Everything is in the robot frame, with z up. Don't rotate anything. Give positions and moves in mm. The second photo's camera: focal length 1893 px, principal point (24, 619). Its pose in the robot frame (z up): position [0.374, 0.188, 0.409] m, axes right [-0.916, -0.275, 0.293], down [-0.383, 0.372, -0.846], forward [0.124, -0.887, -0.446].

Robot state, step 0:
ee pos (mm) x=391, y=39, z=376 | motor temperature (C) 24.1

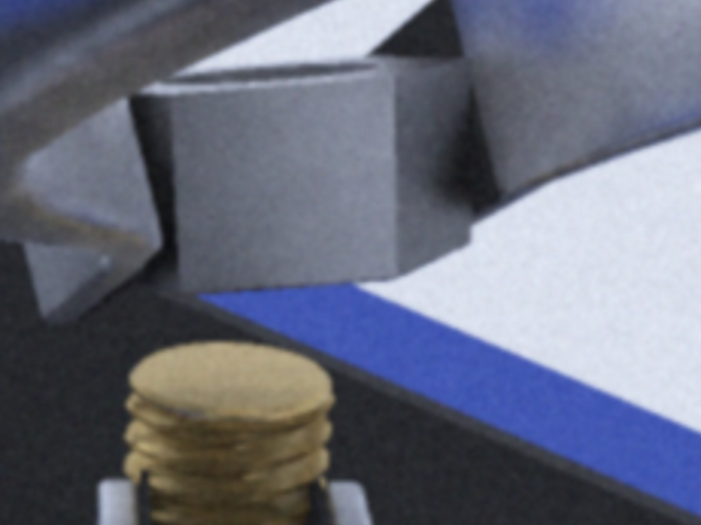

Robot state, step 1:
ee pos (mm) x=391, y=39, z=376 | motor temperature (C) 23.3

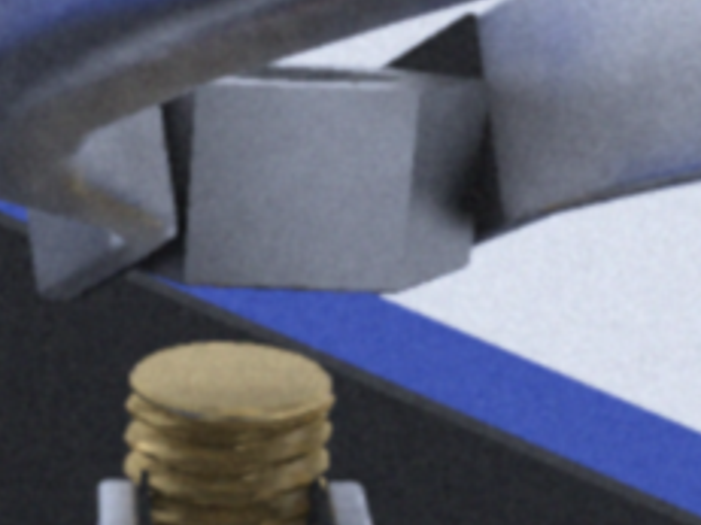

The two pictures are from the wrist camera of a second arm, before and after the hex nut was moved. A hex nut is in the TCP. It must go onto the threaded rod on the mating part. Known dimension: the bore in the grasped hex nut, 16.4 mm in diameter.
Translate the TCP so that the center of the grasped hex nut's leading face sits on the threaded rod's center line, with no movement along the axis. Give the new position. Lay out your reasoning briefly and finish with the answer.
Now at x=391, y=39, z=376
Move by x=2, y=2, z=-1
x: 391 + 2 = 393
y: 39 + 2 = 41
z: 376 - 1 = 375
=> x=393, y=41, z=375
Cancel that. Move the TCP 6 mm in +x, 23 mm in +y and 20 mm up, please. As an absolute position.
x=397, y=62, z=396
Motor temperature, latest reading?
23.3 C
